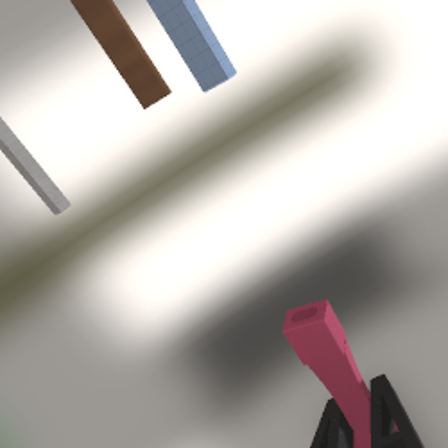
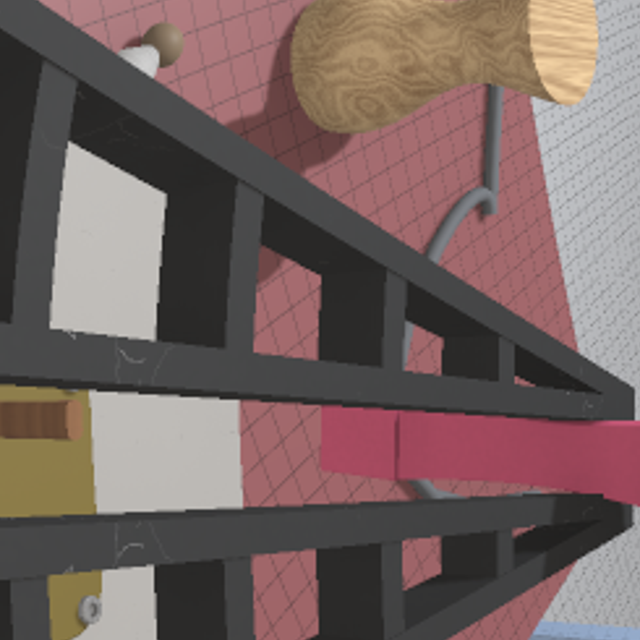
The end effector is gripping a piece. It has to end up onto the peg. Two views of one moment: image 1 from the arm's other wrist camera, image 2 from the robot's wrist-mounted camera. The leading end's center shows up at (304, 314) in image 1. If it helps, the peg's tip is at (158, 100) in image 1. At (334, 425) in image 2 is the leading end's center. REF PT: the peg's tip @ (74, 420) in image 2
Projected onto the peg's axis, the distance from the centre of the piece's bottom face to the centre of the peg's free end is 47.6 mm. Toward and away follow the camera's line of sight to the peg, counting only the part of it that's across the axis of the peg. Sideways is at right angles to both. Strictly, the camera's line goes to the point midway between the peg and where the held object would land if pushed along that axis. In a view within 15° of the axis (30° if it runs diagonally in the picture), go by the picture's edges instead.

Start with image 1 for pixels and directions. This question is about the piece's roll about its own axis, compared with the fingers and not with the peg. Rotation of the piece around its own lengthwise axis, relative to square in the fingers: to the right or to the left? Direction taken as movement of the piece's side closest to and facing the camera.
left
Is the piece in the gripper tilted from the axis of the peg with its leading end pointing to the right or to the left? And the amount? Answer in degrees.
right, 2.4 degrees
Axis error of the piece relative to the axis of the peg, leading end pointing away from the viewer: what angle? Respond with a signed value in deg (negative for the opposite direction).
-9.9
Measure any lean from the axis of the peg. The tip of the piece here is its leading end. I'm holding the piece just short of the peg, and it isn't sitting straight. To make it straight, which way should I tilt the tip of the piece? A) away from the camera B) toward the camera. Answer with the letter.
A
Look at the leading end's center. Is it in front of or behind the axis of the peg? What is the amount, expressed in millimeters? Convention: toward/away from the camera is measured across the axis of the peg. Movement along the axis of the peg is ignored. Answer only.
behind, 3.4 mm
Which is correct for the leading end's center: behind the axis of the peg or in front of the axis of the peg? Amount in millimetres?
behind, 3.4 mm
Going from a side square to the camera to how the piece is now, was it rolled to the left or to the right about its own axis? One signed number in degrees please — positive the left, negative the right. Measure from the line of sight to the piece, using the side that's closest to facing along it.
25.6
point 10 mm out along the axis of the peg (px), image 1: (194, 155)
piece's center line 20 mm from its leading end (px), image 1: (342, 378)
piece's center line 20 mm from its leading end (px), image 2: (482, 443)
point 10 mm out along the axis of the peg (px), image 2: (117, 420)
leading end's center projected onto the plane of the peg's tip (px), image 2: (92, 423)
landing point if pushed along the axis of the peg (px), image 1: (161, 98)
